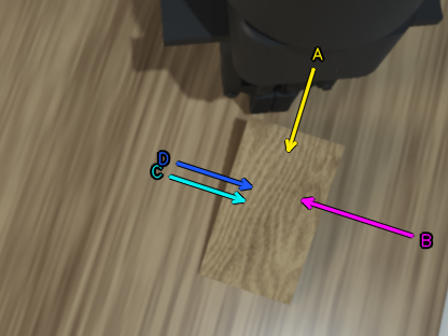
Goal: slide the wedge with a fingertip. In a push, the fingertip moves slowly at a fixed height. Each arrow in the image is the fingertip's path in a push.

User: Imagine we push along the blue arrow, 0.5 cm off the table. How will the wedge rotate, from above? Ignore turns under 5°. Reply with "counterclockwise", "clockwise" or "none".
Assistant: none

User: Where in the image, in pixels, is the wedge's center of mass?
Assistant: (274, 193)

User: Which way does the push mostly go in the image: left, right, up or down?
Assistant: right

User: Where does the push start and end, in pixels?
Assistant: From (178, 163) to (250, 186)
